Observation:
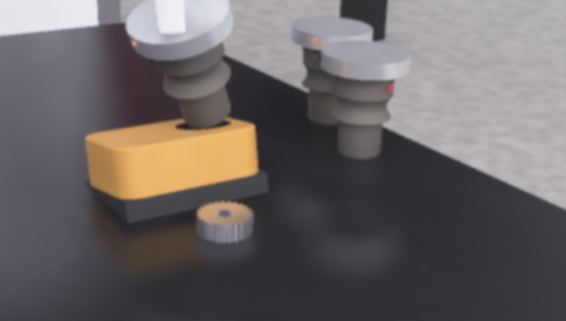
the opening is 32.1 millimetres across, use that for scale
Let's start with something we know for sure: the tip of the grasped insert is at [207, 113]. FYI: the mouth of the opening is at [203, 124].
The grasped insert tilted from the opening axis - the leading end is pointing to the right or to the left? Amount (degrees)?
9 degrees right
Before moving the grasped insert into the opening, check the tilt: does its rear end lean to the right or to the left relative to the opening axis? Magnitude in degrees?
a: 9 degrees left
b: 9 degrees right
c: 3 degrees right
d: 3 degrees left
a
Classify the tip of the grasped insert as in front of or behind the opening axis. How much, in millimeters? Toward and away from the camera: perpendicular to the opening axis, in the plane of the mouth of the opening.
Hard to tell from this view: probably between 4.0 mm in front and 15.0 mm behind. A closer look or another angle would help.
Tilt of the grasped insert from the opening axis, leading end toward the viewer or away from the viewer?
Away
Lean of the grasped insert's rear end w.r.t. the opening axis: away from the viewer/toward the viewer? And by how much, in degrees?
26 degrees toward
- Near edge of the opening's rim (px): [203, 129]
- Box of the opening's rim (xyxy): [175, 119, 229, 130]
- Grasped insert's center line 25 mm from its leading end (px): [197, 79]
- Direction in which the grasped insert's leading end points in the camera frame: [0.13, 0.73, 0.67]
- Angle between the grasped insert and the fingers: 28 degrees
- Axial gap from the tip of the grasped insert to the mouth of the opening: 6.7 mm
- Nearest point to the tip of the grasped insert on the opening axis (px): [202, 113]
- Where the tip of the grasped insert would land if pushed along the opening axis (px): [208, 124]
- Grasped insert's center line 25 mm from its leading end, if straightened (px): [203, 71]
